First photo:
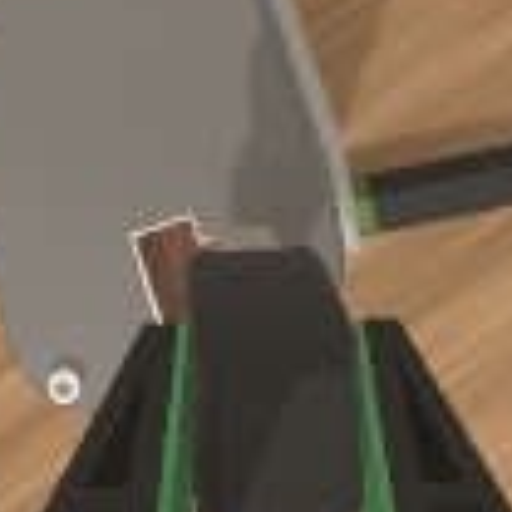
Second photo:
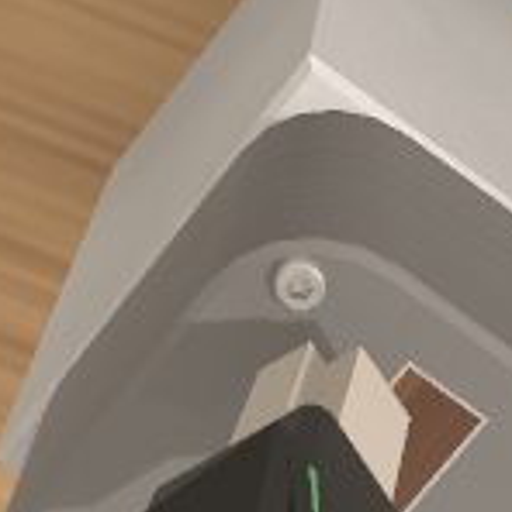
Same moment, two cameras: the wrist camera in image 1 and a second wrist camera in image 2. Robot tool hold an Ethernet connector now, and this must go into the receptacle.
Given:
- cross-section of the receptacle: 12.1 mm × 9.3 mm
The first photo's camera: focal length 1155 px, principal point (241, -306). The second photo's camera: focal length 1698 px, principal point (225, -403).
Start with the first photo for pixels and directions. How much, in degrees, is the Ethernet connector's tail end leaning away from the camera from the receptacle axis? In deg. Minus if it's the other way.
-3
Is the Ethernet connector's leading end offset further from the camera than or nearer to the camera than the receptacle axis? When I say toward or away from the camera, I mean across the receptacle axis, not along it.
Nearer
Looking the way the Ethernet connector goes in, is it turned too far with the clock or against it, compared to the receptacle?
With it
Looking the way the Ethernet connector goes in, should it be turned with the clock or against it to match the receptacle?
Against it
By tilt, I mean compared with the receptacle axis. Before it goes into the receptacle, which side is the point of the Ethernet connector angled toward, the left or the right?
It's angled toward the left.
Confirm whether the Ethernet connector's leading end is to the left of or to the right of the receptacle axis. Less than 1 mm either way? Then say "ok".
Right
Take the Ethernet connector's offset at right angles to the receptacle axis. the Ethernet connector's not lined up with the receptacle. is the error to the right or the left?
to the right
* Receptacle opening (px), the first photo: (178, 278)
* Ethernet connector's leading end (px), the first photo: (243, 280)
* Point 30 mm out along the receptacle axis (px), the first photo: (151, 397)
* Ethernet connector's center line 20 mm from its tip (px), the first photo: (259, 347)
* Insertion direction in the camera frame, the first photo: [0.03, 0.13, 0.99]
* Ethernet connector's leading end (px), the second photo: (325, 414)
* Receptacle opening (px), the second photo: (400, 446)
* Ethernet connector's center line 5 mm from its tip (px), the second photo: (314, 449)
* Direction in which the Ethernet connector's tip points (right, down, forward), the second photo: [0.22, -0.07, 0.97]
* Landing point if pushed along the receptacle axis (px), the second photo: (329, 377)
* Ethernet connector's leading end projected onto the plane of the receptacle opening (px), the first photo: (244, 264)
